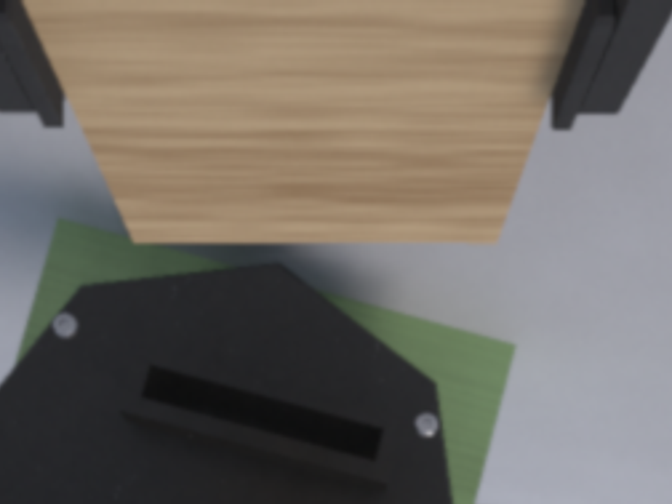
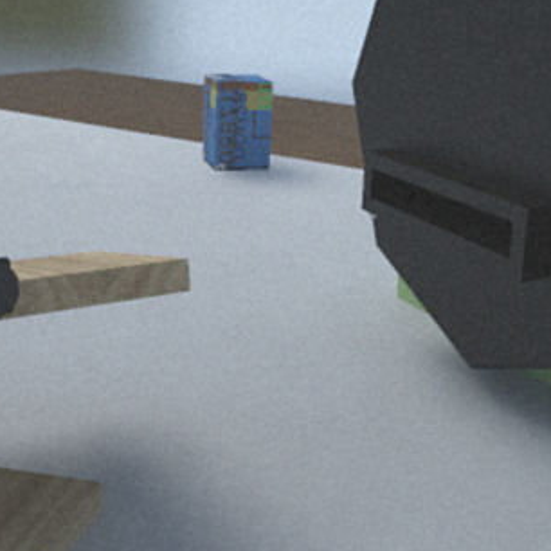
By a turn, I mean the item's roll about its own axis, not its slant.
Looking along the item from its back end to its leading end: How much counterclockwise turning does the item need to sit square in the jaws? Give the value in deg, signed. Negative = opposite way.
0
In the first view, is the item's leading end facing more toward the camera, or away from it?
away
